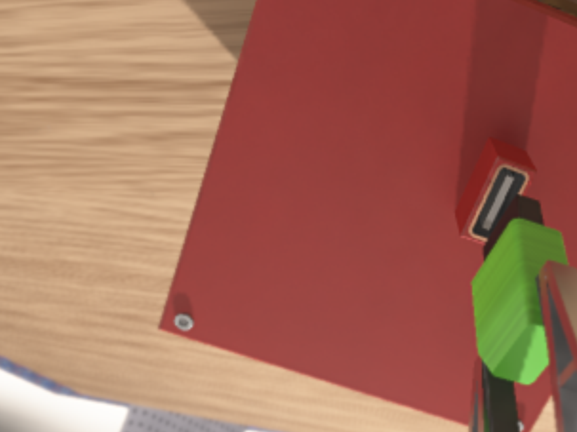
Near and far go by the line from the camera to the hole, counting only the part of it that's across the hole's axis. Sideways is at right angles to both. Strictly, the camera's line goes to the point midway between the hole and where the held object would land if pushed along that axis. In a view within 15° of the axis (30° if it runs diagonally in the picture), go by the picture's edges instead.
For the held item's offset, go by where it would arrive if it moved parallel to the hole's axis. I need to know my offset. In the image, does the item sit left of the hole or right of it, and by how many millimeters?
Right of it, 1 mm
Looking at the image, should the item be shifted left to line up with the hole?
Yes
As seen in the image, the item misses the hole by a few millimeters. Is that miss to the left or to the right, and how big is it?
To the right, 1 mm
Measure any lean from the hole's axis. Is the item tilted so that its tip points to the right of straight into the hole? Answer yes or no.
yes
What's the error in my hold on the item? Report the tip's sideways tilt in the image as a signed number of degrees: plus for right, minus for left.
8°
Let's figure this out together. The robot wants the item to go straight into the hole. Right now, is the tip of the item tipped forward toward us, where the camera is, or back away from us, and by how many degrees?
Forward toward us, 15 degrees.
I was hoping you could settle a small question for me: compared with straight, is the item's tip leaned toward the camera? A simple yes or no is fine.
Yes
